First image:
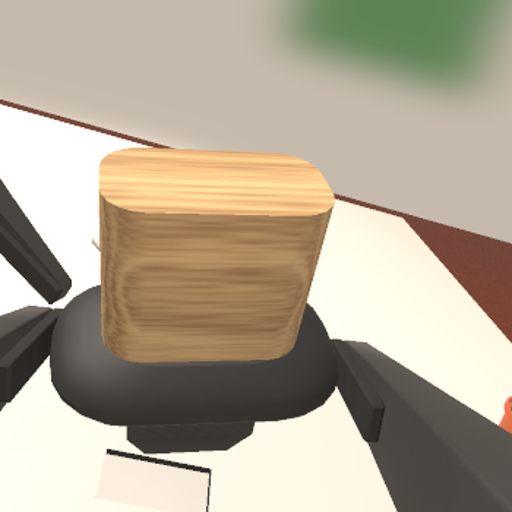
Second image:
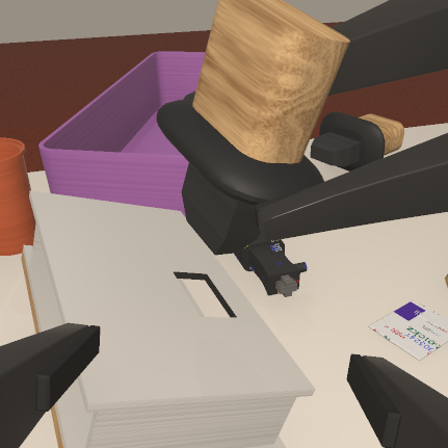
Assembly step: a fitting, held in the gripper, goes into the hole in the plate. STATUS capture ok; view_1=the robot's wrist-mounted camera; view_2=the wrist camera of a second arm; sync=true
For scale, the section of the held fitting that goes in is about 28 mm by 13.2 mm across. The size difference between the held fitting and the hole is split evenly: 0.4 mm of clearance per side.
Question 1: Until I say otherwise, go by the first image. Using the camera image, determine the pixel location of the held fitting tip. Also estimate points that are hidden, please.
[184, 436]

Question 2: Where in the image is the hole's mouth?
[156, 482]

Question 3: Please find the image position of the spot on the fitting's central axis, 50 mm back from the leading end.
[205, 270]

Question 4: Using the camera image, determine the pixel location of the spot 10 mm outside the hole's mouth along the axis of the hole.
[163, 463]

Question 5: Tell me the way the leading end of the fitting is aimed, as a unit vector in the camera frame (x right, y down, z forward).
[-0.11, 0.77, 0.63]

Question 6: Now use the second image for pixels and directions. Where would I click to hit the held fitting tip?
[211, 236]

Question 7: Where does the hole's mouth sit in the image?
[203, 293]

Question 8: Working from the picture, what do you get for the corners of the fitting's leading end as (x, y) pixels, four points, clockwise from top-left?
[186, 221], [208, 219], [237, 252], [214, 255]

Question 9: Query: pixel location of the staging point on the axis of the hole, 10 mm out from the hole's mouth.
[211, 269]

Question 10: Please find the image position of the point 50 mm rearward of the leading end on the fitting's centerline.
[260, 85]

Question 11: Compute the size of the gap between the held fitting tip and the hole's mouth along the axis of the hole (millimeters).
20.7 mm

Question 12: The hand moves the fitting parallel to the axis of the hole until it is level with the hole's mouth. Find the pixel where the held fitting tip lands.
[195, 289]

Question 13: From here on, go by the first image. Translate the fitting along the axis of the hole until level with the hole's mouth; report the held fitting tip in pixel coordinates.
[168, 477]

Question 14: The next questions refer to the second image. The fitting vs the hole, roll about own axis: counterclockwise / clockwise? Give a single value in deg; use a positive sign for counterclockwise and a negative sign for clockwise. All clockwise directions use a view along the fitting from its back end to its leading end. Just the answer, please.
10.9

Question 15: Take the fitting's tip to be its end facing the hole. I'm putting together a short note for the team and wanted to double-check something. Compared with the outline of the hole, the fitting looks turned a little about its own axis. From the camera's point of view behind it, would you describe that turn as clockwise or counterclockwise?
Counterclockwise

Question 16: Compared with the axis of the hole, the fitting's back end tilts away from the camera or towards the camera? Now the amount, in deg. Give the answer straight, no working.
towards, 9.1 degrees

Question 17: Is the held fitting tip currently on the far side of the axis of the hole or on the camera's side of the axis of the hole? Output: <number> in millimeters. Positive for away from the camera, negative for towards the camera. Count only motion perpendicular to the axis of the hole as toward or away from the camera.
1.5

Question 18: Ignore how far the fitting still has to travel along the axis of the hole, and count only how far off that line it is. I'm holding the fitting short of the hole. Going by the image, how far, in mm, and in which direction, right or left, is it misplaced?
3.3 mm, left

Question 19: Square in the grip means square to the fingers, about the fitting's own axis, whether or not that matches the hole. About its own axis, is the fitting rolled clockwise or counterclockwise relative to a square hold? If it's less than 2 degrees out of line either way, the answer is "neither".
counterclockwise

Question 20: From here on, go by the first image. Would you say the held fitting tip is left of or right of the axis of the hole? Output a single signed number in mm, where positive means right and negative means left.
2.4

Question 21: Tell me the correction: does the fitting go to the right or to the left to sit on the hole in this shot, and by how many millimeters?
To the left, 2.4 millimeters
